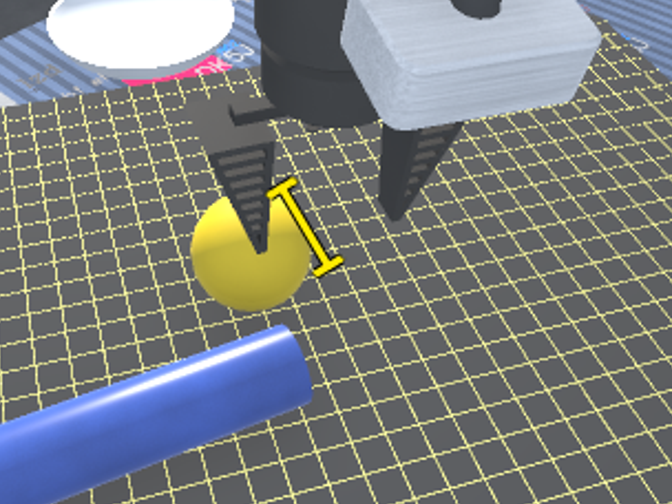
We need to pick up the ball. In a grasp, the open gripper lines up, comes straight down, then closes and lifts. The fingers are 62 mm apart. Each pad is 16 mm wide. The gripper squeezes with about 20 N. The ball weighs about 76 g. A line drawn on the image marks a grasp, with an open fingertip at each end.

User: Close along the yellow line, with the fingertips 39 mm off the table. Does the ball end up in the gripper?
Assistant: No
